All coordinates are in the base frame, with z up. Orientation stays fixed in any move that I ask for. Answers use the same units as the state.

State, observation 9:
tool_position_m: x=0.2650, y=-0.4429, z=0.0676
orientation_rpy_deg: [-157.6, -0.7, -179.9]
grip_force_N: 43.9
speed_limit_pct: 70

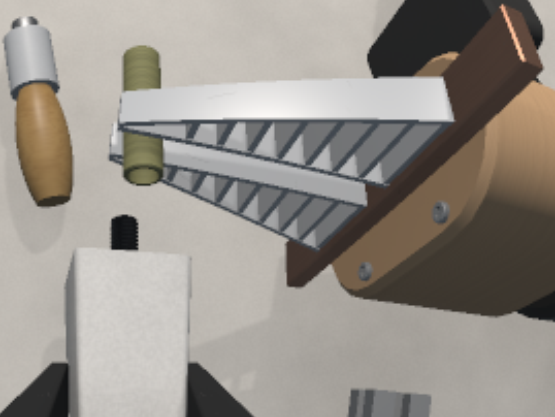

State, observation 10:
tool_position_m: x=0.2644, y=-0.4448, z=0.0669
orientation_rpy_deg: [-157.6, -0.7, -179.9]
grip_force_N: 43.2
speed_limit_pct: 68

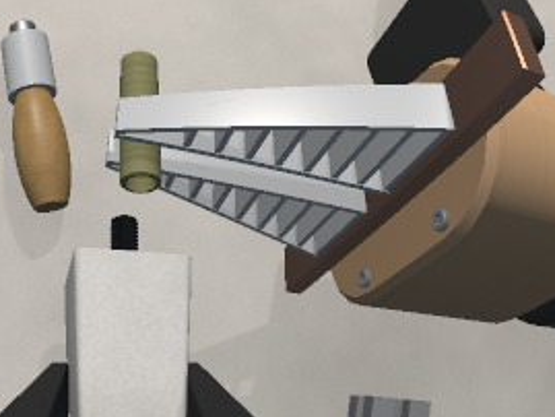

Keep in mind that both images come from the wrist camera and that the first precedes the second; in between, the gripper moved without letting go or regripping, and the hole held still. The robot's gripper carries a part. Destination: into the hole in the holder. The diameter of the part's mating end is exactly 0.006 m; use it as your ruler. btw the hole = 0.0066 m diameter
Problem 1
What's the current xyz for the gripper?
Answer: x=0.2644, y=-0.4448, z=0.0669
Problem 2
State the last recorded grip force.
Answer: 43.2 N
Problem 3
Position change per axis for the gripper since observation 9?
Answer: x=-0.0006, y=-0.0019, z=-0.0007
